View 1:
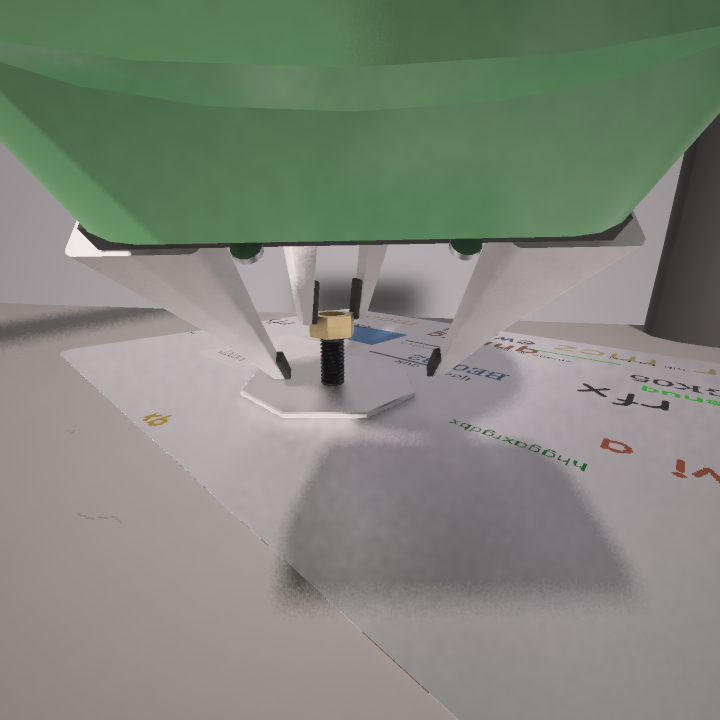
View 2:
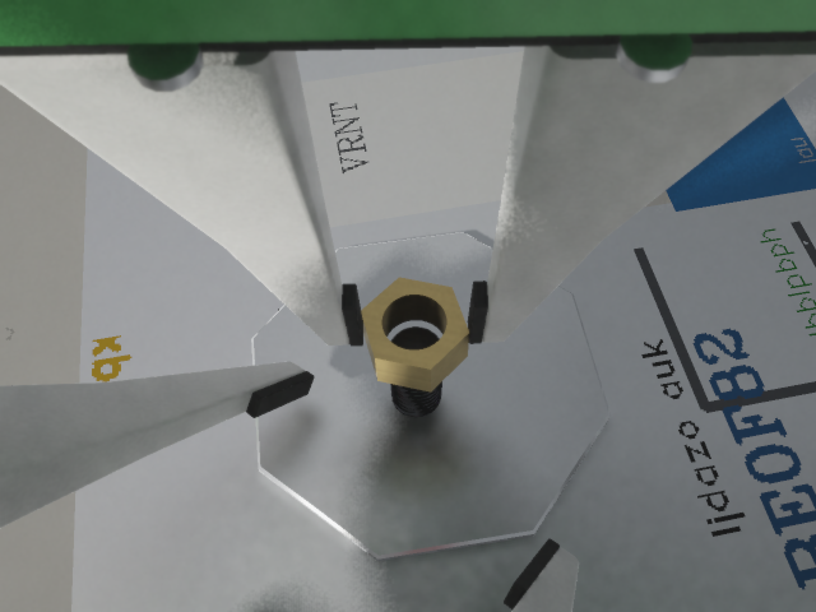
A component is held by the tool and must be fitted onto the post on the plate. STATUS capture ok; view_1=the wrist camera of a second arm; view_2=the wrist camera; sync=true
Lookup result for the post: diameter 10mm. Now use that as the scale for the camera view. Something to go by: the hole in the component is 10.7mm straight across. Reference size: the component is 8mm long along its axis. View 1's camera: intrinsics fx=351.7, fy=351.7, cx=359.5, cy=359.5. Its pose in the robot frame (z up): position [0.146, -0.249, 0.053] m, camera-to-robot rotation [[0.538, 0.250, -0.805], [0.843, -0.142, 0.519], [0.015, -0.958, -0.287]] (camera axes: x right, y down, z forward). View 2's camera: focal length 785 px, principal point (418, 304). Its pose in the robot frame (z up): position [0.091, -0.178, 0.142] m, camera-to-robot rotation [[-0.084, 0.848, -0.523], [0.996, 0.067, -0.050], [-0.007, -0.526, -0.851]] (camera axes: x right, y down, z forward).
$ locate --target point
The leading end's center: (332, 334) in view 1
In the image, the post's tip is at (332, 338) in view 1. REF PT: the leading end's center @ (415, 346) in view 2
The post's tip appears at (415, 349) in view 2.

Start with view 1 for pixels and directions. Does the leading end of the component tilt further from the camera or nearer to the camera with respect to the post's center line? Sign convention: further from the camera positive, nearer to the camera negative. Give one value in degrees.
0
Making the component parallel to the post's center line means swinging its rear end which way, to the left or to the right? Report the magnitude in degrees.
Right, 1°
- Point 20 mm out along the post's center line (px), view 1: (331, 286)
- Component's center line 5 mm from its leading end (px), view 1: (332, 322)
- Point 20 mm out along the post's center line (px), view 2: (414, 287)
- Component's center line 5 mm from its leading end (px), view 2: (414, 332)
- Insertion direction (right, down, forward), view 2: [0.01, 0.53, 0.85]
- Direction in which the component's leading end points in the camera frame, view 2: [0.02, 0.53, 0.85]
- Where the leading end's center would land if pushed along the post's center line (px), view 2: (415, 350)
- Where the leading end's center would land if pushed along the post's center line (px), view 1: (332, 338)
